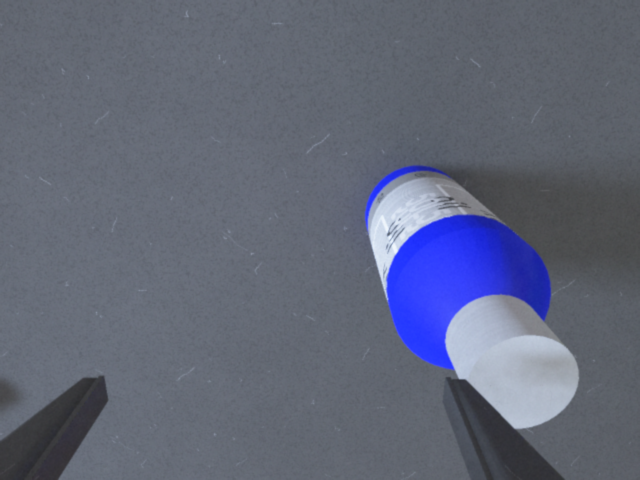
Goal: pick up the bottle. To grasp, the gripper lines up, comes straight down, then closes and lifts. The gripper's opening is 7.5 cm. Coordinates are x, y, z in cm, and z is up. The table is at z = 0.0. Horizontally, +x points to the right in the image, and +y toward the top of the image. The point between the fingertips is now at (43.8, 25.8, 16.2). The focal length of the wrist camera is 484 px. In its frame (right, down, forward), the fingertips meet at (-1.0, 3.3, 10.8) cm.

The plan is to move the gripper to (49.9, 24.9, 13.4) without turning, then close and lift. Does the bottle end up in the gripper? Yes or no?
Yes

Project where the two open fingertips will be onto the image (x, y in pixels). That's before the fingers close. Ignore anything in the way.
(367, 353) and (633, 354)

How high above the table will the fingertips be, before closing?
13.4 cm

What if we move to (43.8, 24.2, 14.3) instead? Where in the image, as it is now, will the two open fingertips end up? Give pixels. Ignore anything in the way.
(144, 393) and (422, 394)

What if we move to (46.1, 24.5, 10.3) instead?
(249, 311) and (466, 312)
